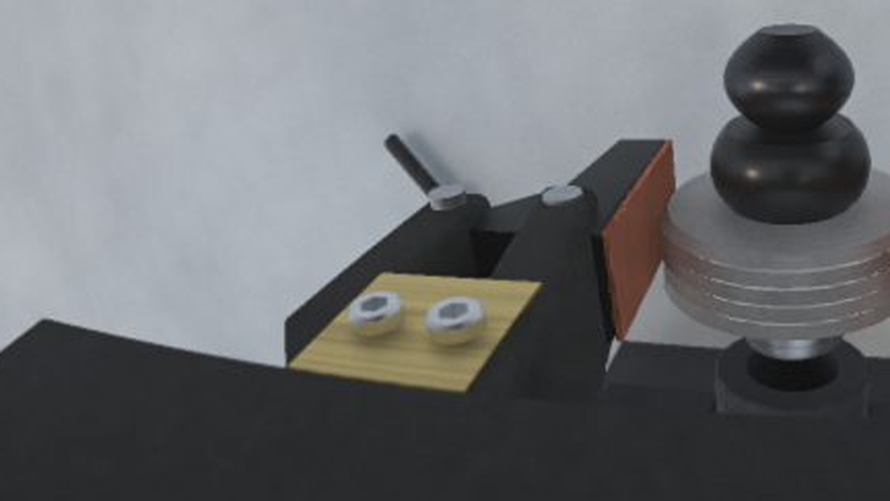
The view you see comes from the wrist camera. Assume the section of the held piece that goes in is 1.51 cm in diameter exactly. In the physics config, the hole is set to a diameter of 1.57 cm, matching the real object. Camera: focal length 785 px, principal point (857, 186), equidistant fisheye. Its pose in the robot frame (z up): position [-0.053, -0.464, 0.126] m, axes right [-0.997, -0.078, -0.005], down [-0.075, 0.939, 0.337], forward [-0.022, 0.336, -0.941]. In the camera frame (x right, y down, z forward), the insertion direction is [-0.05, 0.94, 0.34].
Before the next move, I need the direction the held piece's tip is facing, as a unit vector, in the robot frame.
[-0.06, 1.00, -0.04]
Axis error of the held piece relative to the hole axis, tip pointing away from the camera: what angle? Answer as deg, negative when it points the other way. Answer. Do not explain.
2
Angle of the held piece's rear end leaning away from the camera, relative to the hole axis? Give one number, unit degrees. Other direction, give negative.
-2
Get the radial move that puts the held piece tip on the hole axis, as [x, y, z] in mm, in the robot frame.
[0.8, 0.0, -9.5]
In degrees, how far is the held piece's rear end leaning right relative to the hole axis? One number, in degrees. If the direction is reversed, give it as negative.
-2
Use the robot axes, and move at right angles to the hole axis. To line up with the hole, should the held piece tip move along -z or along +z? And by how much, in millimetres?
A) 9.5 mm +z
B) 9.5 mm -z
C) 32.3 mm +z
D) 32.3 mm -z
B
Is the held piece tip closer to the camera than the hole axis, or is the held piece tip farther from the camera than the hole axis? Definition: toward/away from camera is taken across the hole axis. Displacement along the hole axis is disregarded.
Closer
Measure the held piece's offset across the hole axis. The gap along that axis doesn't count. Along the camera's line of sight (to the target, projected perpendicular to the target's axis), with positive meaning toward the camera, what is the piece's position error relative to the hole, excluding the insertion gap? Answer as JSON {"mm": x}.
{"mm": 9.5}
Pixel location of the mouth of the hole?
(792, 365)
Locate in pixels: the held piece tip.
(794, 332)
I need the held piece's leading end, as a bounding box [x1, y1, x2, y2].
[746, 308, 842, 359]
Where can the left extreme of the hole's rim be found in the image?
(746, 364)
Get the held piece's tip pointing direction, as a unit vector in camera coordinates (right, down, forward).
[-0.01, 0.93, 0.37]
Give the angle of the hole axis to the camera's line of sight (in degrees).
57°
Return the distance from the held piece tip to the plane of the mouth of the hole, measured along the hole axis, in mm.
12.0 mm
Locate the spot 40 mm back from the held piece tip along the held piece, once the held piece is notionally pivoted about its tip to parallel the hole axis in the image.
(801, 65)
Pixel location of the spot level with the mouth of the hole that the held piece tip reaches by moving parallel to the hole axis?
(793, 398)
